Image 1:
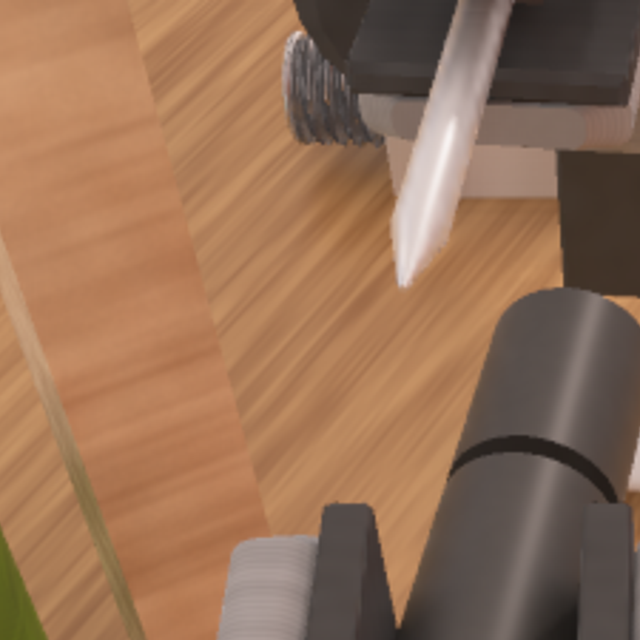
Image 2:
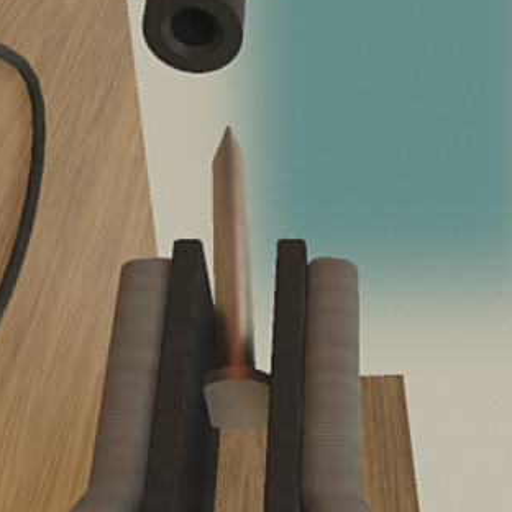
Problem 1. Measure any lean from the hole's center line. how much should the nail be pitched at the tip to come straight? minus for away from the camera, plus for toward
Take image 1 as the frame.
+3°
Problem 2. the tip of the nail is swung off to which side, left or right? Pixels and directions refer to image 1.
right
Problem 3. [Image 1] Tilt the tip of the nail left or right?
Left
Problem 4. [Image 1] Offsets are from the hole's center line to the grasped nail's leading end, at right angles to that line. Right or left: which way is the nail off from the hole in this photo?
It's off to the left.
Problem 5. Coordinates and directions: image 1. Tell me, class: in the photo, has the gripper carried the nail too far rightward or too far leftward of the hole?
It has carried it too far leftward.
